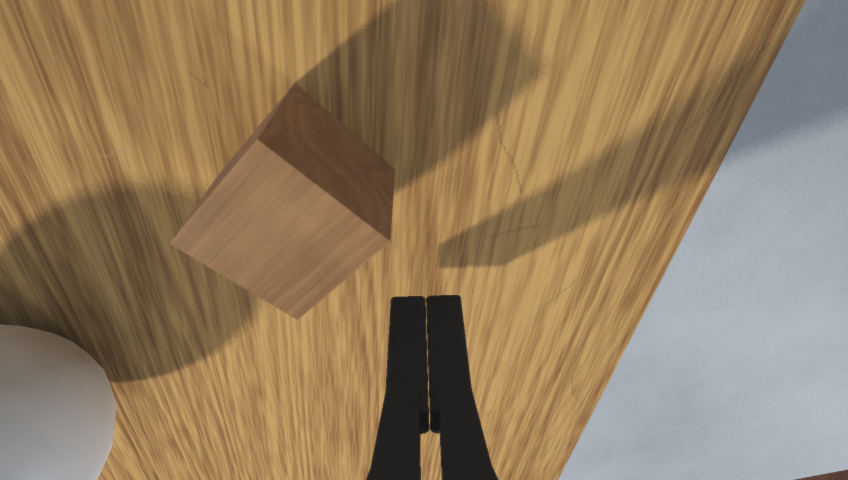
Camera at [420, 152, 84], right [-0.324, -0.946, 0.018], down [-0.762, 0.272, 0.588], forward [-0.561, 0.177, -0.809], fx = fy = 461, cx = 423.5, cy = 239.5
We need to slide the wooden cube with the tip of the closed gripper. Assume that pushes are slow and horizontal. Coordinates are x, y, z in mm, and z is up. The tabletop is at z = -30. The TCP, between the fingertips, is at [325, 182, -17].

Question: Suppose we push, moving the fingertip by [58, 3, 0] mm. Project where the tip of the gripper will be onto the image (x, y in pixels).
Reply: [335, 140]

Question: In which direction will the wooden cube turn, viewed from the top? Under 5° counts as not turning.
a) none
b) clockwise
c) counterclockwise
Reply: c

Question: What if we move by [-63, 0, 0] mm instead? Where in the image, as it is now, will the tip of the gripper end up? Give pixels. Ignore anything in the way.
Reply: [479, 419]
